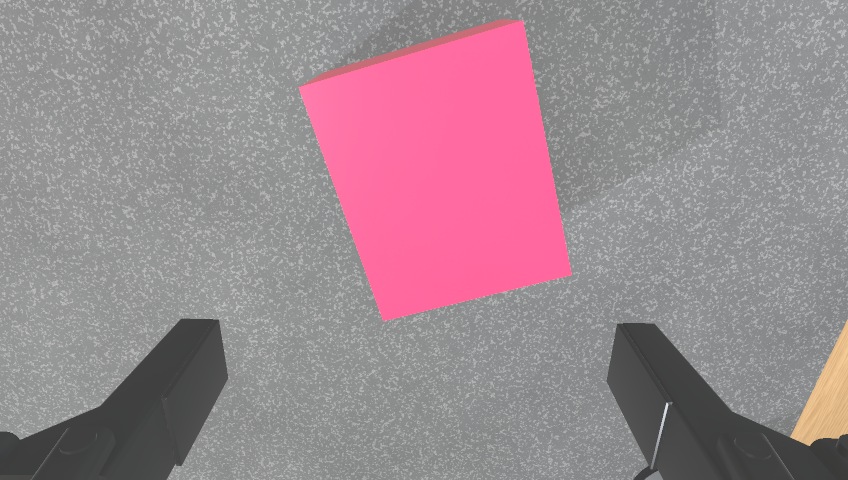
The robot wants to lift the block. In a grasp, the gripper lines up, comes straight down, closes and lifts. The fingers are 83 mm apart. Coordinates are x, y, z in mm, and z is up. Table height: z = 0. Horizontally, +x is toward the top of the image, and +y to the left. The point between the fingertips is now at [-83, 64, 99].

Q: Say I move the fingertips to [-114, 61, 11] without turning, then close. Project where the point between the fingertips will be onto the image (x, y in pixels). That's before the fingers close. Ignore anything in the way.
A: [428, 286]

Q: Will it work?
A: No

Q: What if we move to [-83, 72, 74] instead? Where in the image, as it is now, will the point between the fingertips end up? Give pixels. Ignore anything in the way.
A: [388, 293]

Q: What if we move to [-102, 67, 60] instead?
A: [409, 327]

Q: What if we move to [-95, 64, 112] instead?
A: [417, 440]

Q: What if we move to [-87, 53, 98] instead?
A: [468, 362]
